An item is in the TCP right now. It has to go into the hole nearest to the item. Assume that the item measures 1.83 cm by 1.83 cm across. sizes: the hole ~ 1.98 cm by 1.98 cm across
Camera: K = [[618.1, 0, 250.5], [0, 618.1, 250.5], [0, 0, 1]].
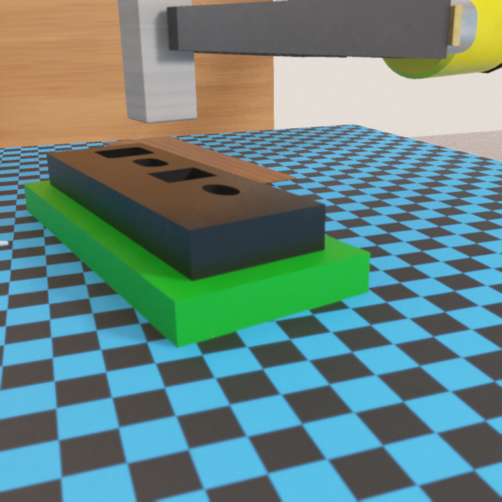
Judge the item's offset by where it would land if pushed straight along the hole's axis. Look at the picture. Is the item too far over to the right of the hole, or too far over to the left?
left

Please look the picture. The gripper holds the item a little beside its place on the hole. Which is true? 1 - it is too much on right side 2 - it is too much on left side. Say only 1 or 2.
2

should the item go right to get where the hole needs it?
yes

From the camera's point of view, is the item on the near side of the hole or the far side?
The near side.

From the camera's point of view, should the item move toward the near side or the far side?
Toward the far side.

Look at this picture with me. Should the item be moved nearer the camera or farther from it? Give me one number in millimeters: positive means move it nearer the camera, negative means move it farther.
-5.4 mm
